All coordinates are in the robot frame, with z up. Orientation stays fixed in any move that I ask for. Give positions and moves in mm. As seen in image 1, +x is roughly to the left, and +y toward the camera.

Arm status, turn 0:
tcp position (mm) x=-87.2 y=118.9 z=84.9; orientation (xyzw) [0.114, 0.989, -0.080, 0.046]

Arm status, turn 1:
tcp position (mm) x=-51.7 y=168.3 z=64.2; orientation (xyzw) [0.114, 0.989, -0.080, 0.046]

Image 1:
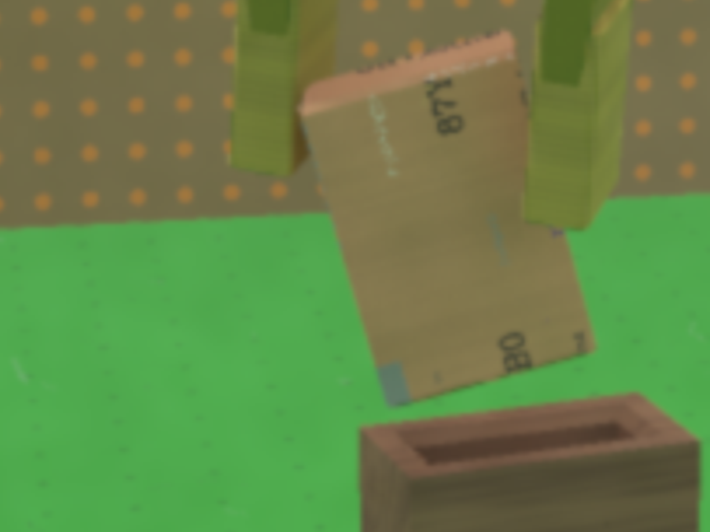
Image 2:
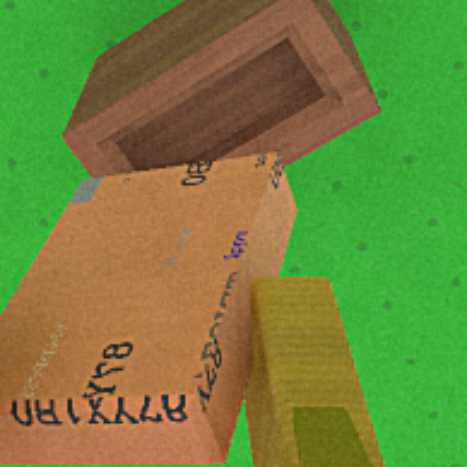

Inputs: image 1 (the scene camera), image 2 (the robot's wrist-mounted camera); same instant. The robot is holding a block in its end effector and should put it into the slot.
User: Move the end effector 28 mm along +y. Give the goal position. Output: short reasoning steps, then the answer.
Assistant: Now at x=-51.7 y=168.3 z=64.2
Move by x=0.0 y=28.0 z=0.0
x: -51.7 + 0.0 = -51.7
y: 168.3 + 28.0 = 196.3
z: 64.2 + 0.0 = 64.2
Final answer: x=-51.7 y=196.3 z=64.2
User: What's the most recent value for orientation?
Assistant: [0.114, 0.989, -0.080, 0.046]
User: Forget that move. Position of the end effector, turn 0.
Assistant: x=-87.2 y=118.9 z=84.9
